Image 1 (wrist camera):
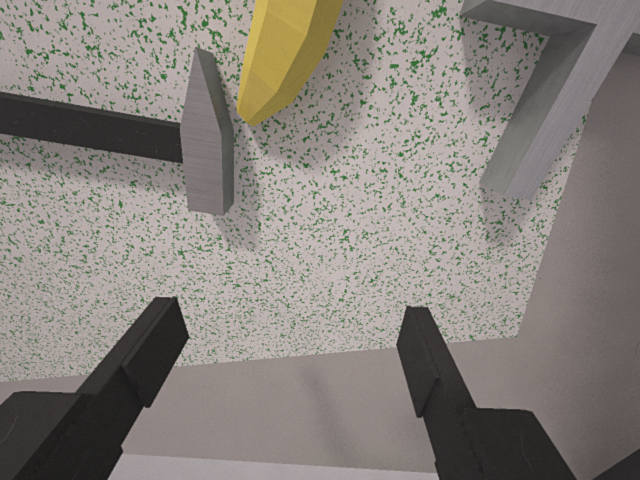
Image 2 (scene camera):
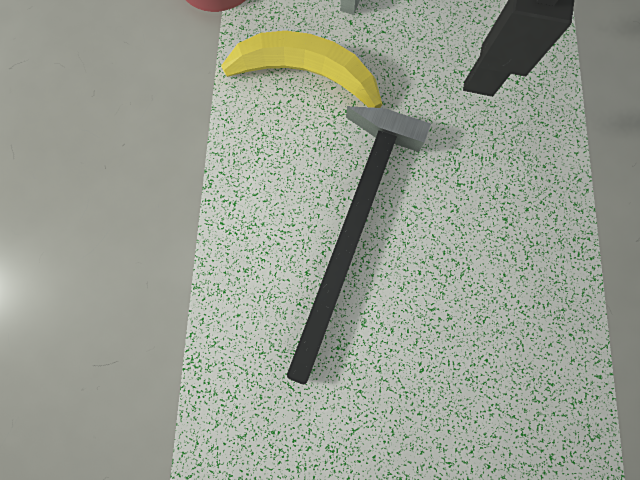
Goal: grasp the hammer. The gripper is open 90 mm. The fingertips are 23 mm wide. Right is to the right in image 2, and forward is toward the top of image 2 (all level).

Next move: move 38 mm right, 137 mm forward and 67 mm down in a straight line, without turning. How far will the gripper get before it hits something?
All the way
